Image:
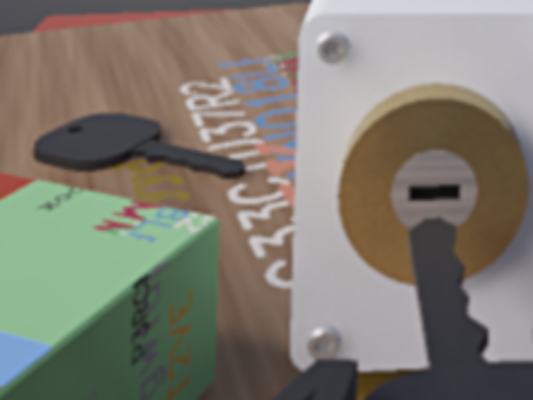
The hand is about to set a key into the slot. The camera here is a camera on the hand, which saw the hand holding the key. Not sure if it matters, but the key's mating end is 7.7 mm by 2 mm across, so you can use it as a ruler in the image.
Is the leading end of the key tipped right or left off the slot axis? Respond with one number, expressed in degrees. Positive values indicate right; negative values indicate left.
-6

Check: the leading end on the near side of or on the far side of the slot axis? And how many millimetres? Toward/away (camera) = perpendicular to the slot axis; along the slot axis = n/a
0.6 mm to the near side

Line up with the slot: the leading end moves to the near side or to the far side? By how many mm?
0.6 mm to the far side
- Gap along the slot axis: 10.6 mm
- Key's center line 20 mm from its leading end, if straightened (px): (435, 309)
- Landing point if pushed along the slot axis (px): (431, 189)
